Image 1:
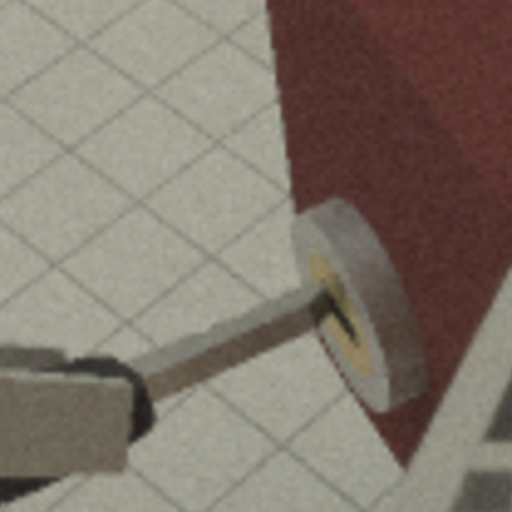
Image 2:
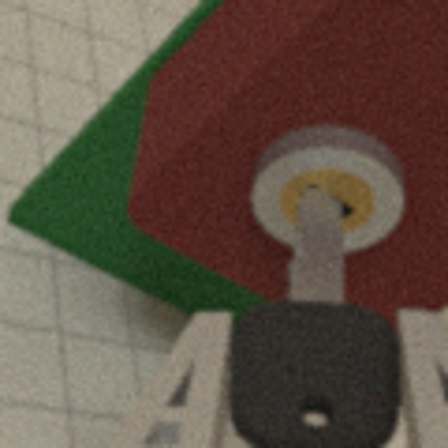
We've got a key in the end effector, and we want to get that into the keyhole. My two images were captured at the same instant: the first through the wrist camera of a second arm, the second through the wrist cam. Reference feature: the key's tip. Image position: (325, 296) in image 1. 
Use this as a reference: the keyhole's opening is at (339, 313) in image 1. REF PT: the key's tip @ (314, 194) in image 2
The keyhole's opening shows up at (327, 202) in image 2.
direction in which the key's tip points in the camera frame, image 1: [0.84, -0.36, 0.39]
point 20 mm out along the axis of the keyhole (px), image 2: (323, 316)
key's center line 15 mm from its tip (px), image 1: (186, 360)
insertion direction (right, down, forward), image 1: [0.86, -0.37, 0.36]
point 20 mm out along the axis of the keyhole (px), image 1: (150, 400)

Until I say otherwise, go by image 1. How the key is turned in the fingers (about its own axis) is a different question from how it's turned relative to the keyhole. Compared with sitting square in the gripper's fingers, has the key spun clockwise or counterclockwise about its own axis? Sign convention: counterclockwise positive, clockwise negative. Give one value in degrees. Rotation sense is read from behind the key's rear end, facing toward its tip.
-5.1
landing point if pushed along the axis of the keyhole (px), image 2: (314, 193)
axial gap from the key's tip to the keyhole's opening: 0.2 mm

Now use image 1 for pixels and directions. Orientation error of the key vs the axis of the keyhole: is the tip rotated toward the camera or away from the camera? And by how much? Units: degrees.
away, 2.3°
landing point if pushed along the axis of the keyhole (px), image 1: (327, 295)
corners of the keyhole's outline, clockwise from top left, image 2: (298, 195), (313, 183), (356, 209), (341, 221)

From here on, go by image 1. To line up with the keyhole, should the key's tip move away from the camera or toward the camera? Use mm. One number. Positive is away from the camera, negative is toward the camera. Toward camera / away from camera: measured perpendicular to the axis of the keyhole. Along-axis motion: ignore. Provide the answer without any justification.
-1.4

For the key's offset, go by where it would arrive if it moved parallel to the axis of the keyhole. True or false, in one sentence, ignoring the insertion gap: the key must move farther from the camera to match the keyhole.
False, it must not move farther from the camera.

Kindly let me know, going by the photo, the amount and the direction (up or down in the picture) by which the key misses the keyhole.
Up, 2.1 mm

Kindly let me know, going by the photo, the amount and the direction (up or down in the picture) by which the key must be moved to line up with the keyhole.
Down, 2.1 mm

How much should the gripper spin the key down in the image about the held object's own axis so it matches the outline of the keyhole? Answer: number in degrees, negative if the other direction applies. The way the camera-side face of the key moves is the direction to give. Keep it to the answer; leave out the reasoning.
34.0

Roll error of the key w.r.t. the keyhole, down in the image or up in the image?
up
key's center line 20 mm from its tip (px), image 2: (314, 308)

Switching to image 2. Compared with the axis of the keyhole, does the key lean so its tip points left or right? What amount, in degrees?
left, 2.2°
